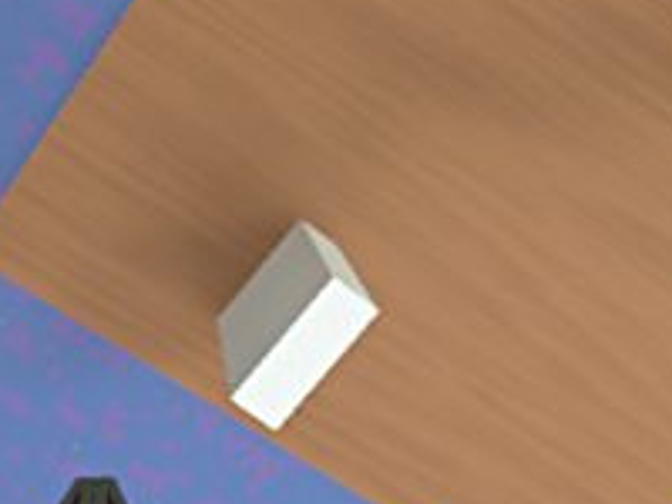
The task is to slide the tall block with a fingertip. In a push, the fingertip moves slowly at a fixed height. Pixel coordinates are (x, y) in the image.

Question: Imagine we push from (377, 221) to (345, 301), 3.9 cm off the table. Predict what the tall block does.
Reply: It slides, and turns clockwise by about 10° (seen from above).
